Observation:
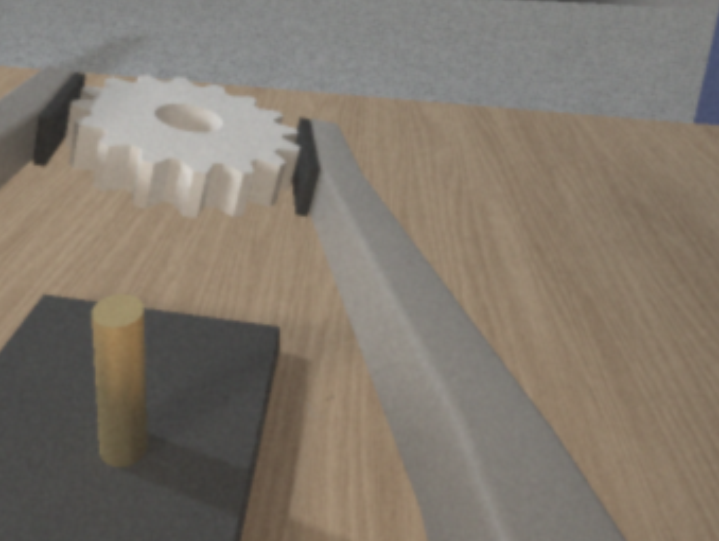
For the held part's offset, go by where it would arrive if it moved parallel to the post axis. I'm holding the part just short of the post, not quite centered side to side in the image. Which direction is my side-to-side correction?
Leftward.
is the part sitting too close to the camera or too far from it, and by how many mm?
too close to the camera, 14.5 mm
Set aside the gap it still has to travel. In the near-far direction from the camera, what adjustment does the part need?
Move it farther from the camera.
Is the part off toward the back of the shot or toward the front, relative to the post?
Toward the front
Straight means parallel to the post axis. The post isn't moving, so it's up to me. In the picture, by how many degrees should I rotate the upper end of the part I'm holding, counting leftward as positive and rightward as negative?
11°
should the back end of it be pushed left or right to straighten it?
left
